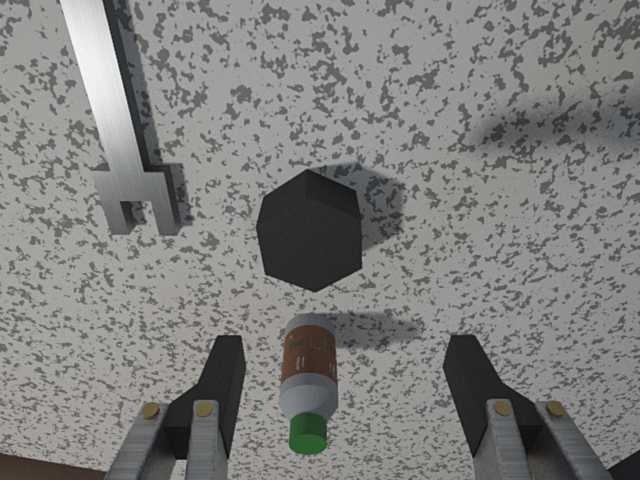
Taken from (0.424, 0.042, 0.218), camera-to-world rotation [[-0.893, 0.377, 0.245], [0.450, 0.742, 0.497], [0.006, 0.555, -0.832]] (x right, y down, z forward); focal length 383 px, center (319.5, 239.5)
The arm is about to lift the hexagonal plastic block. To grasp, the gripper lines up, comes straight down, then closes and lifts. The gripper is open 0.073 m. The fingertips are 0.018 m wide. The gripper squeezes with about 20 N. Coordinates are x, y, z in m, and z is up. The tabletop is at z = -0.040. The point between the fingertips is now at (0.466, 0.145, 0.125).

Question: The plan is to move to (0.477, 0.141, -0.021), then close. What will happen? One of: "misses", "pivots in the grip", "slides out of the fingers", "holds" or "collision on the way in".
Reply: slides out of the fingers

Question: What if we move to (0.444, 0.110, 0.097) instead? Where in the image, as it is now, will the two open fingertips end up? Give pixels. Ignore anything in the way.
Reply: (254, 214) and (456, 214)

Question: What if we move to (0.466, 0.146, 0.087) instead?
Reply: (258, 284) and (422, 284)

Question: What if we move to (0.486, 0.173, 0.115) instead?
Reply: (243, 387) and (411, 386)

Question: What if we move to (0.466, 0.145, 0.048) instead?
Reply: (267, 235) and (405, 235)

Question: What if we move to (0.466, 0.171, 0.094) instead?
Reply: (286, 332) and (443, 331)

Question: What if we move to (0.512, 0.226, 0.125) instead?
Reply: (254, 478) and (401, 477)

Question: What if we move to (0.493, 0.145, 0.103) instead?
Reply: (197, 330) and (368, 329)
